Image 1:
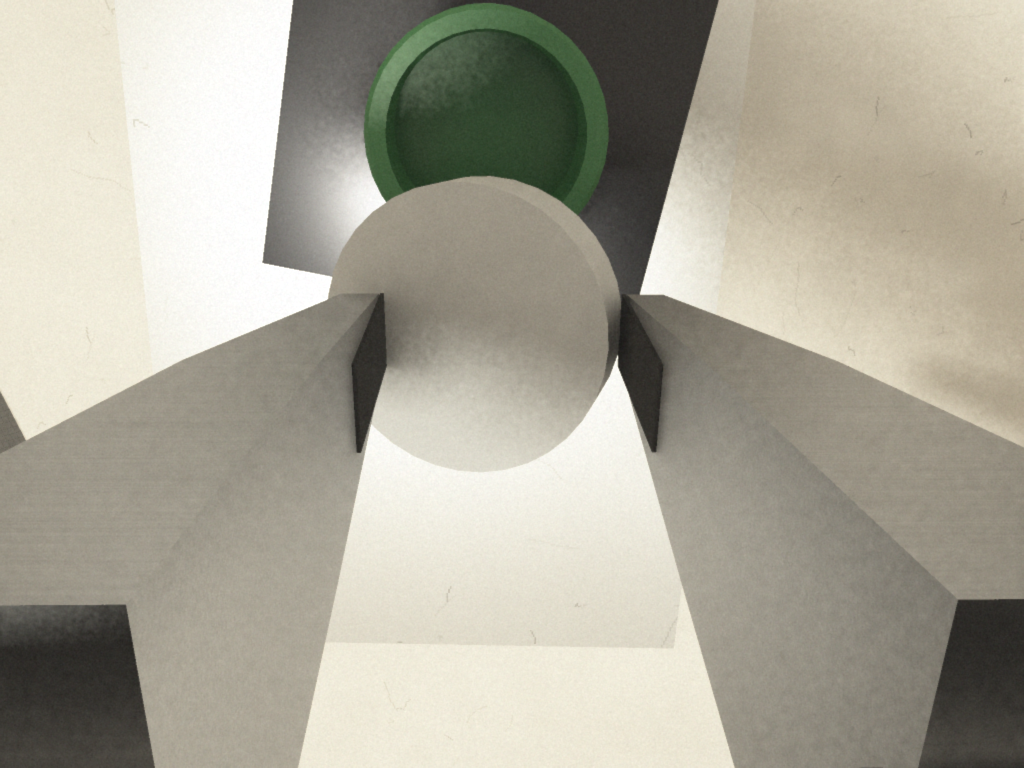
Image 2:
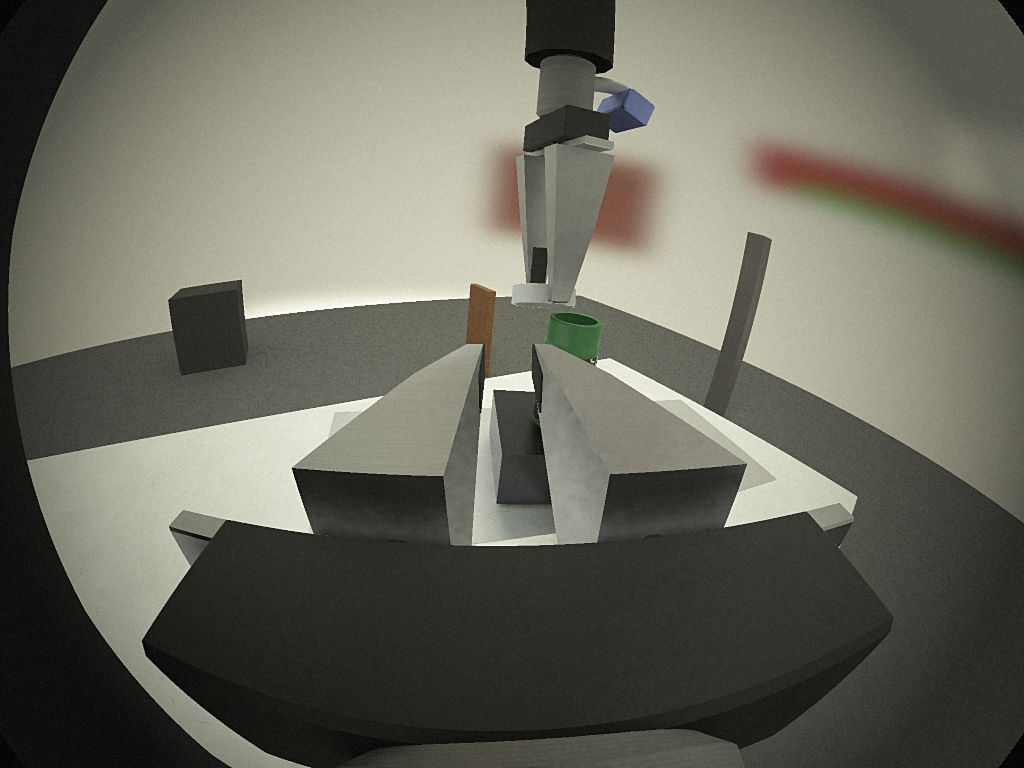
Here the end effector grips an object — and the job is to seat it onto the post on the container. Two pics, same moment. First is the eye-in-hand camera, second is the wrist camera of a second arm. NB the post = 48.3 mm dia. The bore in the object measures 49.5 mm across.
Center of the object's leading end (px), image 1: [486, 316]
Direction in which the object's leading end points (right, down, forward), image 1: [0.28, -0.29, 0.92]
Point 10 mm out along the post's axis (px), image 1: [486, 141]
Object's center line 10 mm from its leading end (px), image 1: [470, 327]

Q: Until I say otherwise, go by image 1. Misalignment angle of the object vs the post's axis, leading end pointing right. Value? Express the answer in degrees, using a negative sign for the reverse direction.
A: 17.6

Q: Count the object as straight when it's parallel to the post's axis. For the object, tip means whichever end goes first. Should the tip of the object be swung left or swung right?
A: It should be swung left.
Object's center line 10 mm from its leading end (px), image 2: [543, 294]
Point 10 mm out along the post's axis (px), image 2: [577, 308]
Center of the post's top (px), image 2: [576, 318]
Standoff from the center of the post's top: 10.6 mm

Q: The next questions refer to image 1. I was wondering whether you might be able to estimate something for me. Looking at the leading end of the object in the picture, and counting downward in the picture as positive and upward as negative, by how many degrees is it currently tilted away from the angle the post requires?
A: +2.8°
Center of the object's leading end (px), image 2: [543, 305]
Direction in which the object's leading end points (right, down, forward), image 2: [-0.06, 0.99, 0.12]
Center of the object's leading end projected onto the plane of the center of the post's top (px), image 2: [541, 317]

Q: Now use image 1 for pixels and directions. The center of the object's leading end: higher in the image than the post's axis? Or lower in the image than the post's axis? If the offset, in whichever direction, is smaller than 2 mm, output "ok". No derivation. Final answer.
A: Lower
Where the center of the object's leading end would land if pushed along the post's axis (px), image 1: [486, 302]
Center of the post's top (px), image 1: [486, 137]

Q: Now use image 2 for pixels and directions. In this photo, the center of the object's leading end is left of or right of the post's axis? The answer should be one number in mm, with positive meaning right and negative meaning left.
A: -30.0

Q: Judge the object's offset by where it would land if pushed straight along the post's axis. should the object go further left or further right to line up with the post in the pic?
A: further right
